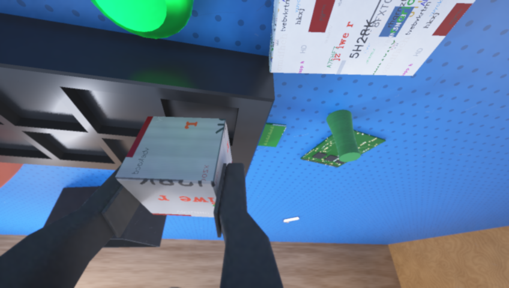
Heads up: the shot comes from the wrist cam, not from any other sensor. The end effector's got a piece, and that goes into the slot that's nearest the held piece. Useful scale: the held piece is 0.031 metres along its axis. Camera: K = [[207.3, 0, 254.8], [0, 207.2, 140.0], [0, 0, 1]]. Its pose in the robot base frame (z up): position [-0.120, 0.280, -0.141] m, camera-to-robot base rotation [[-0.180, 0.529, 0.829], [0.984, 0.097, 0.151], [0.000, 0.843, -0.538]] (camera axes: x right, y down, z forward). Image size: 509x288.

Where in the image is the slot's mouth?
[201, 126]
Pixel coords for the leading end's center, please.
[195, 141]
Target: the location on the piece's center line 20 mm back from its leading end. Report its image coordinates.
[185, 176]
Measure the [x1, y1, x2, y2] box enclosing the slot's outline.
[160, 98, 238, 145]
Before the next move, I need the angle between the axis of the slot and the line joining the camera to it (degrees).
55
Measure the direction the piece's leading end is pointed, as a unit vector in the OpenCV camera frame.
[0.04, -0.77, 0.64]
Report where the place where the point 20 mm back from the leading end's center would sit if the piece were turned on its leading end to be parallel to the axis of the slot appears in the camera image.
[188, 179]
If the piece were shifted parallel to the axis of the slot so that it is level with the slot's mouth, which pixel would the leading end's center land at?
[198, 124]
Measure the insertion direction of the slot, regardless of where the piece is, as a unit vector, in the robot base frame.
[0.00, 0.00, -1.00]
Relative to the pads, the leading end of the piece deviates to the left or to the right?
right
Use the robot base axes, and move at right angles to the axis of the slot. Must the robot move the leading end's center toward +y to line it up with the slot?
yes
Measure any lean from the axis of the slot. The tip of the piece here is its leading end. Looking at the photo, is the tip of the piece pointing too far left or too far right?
It's pointing too far right.
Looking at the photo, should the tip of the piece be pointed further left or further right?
It should be pointed further left.
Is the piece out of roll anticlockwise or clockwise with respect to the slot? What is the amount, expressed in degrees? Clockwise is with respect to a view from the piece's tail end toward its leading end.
10° anticlockwise
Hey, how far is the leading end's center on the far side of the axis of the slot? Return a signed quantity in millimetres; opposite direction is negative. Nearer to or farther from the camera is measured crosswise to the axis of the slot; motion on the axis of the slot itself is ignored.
-0.6
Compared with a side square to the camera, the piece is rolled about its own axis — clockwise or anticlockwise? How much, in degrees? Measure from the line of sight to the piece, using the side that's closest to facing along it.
22° anticlockwise
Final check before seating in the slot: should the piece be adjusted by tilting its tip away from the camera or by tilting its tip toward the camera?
It should be adjusted by tilting its tip 6° toward the camera.
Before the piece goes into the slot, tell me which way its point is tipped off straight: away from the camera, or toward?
Away
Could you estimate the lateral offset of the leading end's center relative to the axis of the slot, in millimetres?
1.8
